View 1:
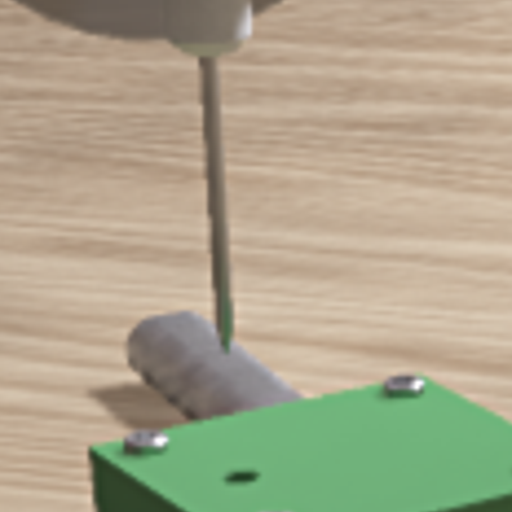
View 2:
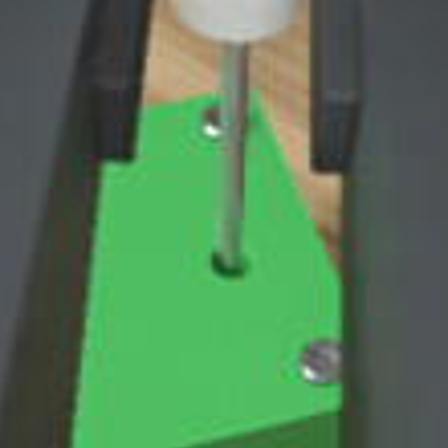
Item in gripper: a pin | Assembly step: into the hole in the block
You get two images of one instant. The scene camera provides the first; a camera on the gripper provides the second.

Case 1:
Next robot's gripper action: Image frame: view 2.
Shift the pin 9.2 mm further from the camera. Then guide it straight in.

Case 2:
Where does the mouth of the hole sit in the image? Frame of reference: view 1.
(239, 476)

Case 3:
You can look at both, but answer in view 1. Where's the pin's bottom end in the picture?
(226, 354)

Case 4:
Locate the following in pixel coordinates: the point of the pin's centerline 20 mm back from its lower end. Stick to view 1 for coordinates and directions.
(217, 199)

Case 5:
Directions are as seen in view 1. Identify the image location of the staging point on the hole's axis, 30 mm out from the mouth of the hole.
(220, 244)

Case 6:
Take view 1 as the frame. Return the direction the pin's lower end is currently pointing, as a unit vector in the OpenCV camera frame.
[-0.01, 0.91, 0.40]

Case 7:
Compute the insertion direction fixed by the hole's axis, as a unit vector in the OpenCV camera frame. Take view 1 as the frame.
[0.01, 0.92, 0.40]

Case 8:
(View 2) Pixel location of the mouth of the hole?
(232, 261)

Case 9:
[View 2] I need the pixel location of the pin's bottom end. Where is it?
(229, 267)

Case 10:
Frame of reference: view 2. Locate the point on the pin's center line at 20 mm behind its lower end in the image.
(232, 150)

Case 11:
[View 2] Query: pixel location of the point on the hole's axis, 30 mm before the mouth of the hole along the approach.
(244, 97)

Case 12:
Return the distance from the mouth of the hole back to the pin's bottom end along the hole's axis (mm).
13.0

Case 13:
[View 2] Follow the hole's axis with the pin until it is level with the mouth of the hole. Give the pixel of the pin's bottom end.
(225, 328)

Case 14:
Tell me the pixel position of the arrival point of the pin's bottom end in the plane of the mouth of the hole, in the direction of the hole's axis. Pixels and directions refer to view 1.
(234, 452)
